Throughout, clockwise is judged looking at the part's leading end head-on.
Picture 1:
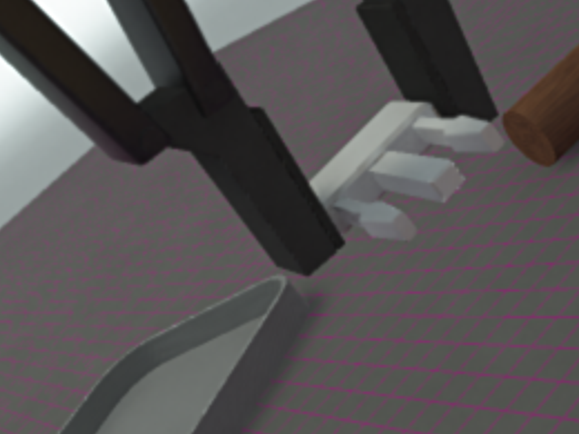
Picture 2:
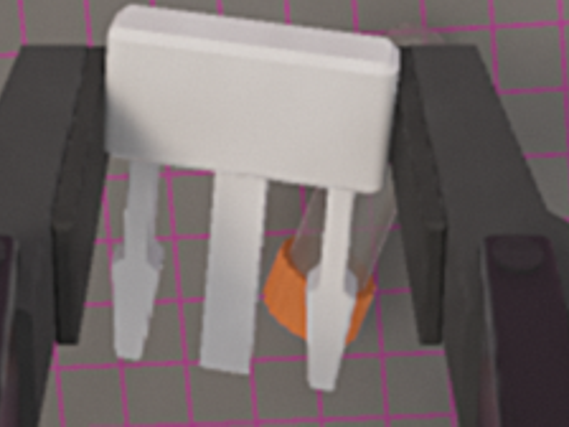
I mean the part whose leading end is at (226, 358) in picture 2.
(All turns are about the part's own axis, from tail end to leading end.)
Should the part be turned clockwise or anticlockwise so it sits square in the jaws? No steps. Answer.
Clockwise
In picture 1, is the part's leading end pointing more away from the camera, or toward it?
Toward
